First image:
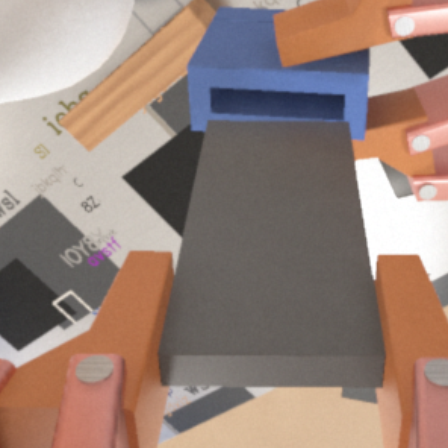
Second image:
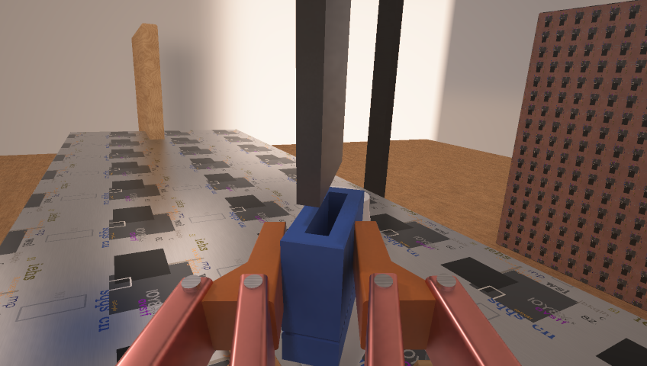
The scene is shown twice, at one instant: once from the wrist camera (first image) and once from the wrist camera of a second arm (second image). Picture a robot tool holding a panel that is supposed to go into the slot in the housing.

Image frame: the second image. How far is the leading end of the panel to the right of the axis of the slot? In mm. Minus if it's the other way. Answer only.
-2

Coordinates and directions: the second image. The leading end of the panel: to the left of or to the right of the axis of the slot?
Left
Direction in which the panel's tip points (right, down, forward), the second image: [-0.03, 0.89, 0.45]
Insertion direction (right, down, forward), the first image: [0.11, -0.52, 0.84]
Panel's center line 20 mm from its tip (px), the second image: (323, 117)
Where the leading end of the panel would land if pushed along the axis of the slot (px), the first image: (283, 112)
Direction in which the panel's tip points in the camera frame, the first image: [0.00, -0.50, 0.86]

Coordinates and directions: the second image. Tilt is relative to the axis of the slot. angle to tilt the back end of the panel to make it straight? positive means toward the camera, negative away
-6°
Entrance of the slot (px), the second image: (328, 210)
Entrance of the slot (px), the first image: (276, 104)
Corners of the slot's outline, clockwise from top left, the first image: (209, 87), (345, 94), (344, 120), (211, 113)
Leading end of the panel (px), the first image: (278, 133)

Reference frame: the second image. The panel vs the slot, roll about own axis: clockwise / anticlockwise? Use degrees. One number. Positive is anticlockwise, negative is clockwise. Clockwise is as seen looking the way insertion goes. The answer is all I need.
0
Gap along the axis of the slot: 11 mm
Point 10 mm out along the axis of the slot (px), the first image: (271, 123)
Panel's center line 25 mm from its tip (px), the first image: (276, 189)
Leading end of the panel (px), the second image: (321, 180)

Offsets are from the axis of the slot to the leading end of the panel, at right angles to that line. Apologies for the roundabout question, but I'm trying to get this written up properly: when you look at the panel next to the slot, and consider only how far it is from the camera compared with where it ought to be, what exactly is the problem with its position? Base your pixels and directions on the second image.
It's too close to the camera
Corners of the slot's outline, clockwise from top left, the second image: (328, 191), (348, 193), (328, 236), (304, 232)
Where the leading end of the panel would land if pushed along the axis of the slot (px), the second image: (321, 212)
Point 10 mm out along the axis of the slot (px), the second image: (329, 181)

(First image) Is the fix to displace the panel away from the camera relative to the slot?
No
